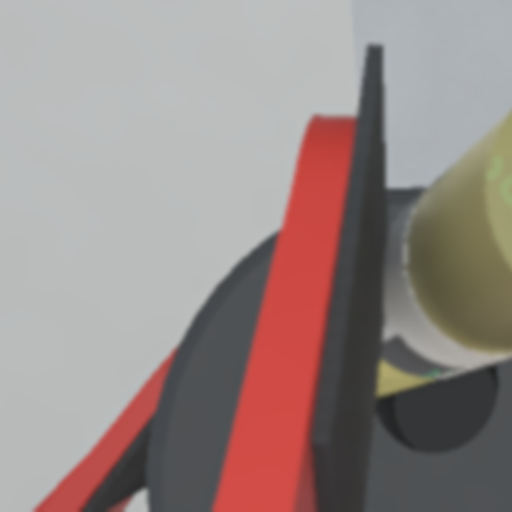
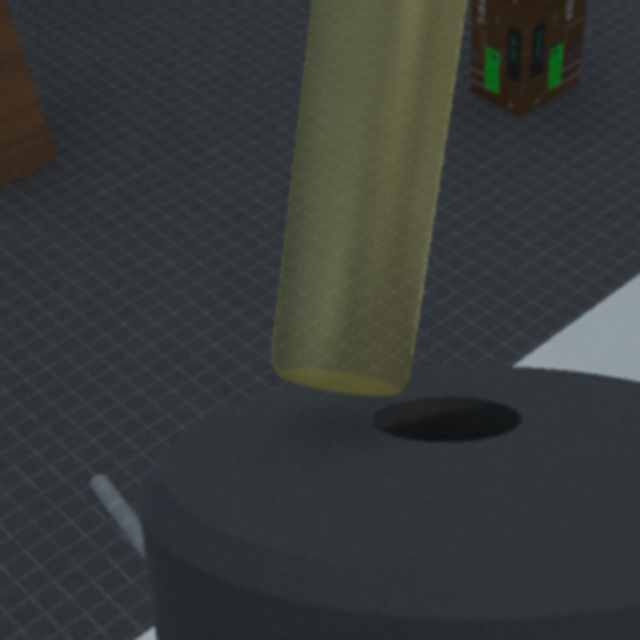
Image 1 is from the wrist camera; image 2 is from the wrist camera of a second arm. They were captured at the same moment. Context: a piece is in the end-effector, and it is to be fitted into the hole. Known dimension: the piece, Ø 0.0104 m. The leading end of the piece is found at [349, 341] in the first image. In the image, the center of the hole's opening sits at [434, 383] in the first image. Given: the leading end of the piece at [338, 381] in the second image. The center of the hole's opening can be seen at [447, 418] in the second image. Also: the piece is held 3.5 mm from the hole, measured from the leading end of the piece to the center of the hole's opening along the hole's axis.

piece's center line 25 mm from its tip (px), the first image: [391, 317]
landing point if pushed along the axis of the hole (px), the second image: [341, 426]
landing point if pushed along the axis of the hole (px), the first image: [352, 344]

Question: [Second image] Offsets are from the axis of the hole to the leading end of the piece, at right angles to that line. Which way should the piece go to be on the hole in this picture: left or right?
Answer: right

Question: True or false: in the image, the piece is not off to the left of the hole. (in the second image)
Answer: False

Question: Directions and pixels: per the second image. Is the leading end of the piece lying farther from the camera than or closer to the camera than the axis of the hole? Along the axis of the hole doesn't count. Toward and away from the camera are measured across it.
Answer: closer

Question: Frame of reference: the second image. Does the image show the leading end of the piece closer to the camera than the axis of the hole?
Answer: yes

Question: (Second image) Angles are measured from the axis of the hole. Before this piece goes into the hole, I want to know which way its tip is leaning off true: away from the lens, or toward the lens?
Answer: Toward the lens

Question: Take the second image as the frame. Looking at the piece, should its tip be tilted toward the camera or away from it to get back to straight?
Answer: away

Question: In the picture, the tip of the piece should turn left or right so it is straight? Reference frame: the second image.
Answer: right

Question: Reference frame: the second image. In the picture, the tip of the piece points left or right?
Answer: left

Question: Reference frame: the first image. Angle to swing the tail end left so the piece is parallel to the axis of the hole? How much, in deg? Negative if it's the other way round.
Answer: 12

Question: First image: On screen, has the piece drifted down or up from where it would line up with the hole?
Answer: Up

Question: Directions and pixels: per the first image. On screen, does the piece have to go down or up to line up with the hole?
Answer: Down
